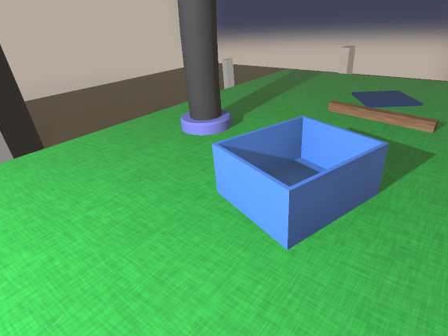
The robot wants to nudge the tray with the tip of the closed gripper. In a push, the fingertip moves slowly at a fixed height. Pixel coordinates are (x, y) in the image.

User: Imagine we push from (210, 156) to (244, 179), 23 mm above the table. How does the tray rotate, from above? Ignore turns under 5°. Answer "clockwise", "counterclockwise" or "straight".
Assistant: counterclockwise

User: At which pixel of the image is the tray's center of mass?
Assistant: (296, 175)

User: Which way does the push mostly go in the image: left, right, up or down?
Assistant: right
